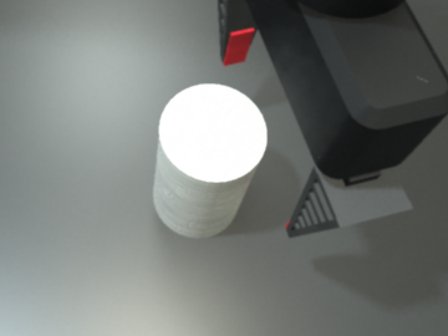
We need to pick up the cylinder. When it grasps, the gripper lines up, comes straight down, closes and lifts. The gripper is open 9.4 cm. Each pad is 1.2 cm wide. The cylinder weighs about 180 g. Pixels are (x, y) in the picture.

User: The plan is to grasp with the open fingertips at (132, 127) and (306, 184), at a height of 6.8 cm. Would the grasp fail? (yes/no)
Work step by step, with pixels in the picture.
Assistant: Way in: clear.
The fingers overlap it by 2.6 cm from their tips.
Width at the pads: 5.2 cm
Once gripped, the pads press on it head-on.
Weight: about 180 g
Center of mass: (203, 167), 0.1 cm horizontally from the middle of where it's gripped
The pads can hold that.
Answer: no
